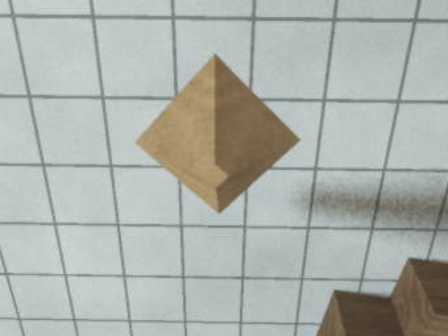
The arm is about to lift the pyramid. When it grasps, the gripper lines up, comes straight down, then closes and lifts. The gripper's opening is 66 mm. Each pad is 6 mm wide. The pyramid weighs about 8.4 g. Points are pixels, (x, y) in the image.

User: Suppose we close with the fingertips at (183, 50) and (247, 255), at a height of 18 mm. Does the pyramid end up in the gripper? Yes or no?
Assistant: No
